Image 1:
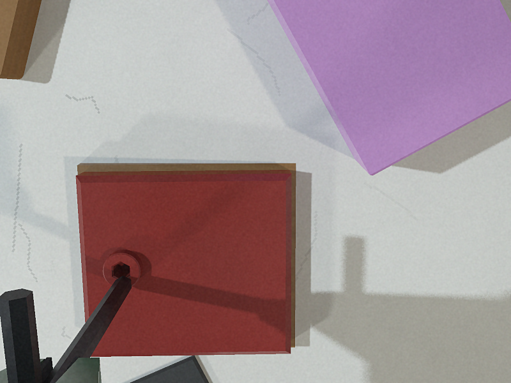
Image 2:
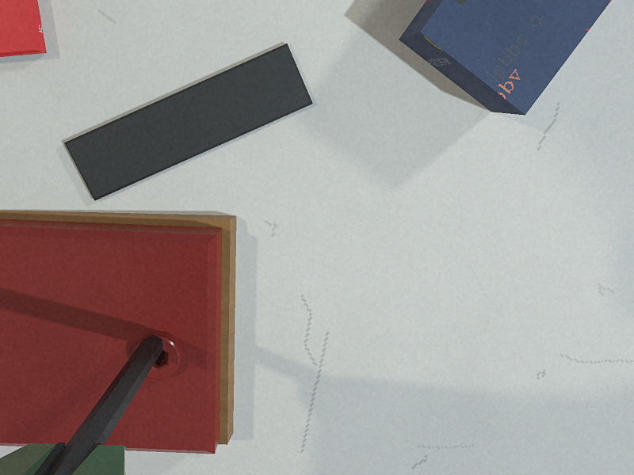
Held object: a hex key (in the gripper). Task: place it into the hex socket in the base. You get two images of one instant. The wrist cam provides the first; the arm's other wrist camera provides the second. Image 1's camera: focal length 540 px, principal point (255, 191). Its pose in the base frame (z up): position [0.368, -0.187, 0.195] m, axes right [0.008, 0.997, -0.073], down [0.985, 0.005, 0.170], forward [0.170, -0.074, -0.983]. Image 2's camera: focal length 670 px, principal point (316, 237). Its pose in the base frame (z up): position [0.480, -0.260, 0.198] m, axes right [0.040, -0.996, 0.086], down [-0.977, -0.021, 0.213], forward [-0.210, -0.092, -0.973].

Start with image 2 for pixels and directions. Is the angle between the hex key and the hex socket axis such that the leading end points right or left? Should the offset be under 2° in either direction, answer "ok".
ok
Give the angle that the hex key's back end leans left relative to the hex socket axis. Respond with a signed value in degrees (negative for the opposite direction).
-1
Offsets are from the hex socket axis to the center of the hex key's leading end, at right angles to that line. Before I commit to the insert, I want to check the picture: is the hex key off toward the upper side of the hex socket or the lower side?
It's off toward the upper side in the picture.
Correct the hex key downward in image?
Yes
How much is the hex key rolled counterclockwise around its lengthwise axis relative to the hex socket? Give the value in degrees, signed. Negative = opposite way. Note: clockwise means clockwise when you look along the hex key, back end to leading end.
1
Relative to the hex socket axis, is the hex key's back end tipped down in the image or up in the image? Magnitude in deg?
up, 1°
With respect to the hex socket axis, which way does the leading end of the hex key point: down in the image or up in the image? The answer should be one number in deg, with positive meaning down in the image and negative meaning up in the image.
1
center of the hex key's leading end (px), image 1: (123, 283)
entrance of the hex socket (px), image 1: (121, 271)
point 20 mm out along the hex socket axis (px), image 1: (103, 296)
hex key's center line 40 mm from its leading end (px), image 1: (81, 349)
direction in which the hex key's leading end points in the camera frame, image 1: [-0.01, -0.19, 0.98]
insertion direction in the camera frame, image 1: [-0.02, -0.17, 0.99]
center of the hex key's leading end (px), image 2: (153, 344)
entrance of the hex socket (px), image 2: (156, 358)
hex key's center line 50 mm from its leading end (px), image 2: (80, 451)
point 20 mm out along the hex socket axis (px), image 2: (133, 396)
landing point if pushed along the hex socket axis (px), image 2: (153, 343)
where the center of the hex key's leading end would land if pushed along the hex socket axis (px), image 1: (124, 283)
